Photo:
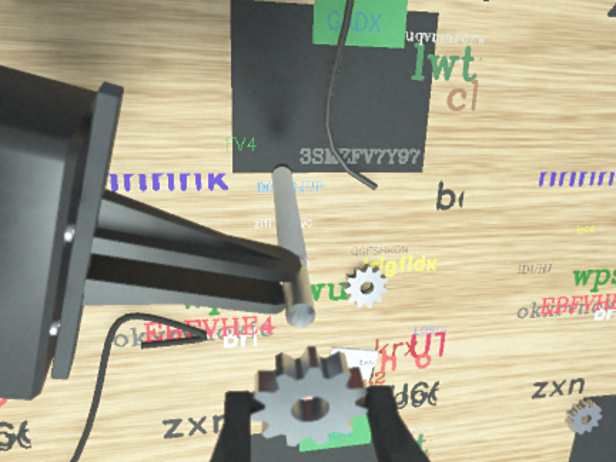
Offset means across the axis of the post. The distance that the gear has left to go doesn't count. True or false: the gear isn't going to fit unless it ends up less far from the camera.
True
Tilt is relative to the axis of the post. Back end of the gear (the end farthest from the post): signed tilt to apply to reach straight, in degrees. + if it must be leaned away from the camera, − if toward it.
-3°
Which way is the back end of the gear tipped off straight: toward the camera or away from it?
The back end is tipped away from the camera.
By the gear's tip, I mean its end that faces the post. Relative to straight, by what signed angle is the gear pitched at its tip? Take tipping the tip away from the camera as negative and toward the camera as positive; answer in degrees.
+3°
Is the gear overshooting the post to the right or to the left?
left
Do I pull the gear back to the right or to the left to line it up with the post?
right
